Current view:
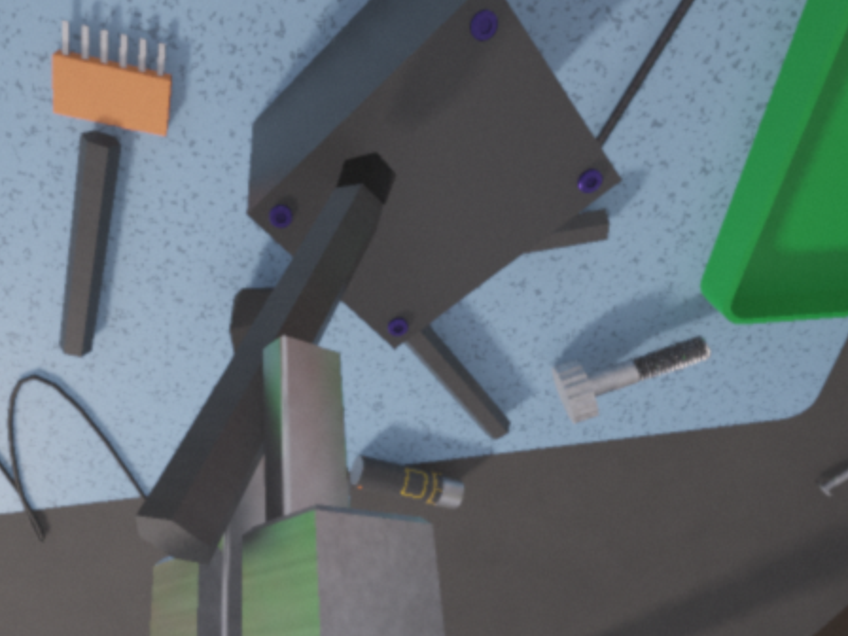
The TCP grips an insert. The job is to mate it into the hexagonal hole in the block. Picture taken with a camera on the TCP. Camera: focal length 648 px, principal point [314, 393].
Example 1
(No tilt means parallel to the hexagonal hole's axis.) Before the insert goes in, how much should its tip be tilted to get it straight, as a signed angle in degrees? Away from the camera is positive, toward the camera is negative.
+3°
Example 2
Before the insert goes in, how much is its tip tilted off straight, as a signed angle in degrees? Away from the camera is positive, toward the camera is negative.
-3°
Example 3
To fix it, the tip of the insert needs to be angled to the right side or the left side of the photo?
It needs to be angled to the left side.
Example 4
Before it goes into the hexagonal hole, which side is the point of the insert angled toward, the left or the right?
It's angled toward the right.
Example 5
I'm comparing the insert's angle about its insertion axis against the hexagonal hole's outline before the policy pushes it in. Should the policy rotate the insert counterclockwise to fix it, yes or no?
No.
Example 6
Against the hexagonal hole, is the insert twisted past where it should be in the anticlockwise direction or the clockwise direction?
anticlockwise
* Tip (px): [356, 208]
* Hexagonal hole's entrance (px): [365, 182]
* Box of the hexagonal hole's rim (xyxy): [336, 152, 395, 210]
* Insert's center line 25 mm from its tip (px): [314, 285]
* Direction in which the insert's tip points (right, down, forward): [0.34, -0.72, 0.60]
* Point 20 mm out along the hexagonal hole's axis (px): [377, 222]
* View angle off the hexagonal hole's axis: 23°
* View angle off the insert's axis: 37°
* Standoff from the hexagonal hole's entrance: 13.1 mm
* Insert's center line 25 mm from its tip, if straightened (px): [371, 269]
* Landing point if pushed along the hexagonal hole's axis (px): [350, 183]
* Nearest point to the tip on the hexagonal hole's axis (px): [372, 207]
